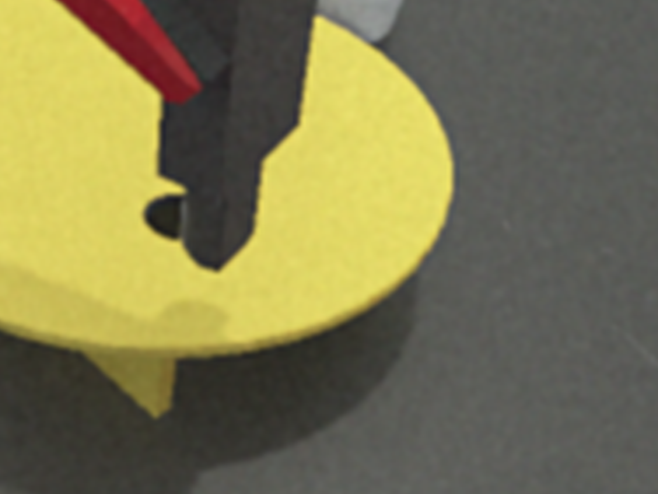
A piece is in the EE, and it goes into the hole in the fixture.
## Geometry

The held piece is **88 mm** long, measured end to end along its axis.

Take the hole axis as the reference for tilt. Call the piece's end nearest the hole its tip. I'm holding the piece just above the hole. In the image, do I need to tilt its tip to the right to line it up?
No
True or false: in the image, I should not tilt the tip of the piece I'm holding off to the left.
False
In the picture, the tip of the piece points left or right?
right
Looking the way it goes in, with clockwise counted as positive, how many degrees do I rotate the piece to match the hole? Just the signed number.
+14.5
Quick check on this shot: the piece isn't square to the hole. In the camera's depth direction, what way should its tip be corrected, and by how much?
Toward the camera, 2.8°
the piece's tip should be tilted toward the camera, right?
yes
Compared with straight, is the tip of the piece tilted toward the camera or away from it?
The tip is tilted 2.8° away from the camera.
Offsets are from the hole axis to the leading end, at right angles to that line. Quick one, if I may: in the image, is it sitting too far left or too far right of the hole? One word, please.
right
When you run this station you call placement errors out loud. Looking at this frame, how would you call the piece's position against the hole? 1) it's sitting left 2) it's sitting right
2
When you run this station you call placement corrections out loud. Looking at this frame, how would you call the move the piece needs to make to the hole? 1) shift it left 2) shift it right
1
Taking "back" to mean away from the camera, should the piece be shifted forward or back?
back
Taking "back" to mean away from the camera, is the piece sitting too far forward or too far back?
too far forward
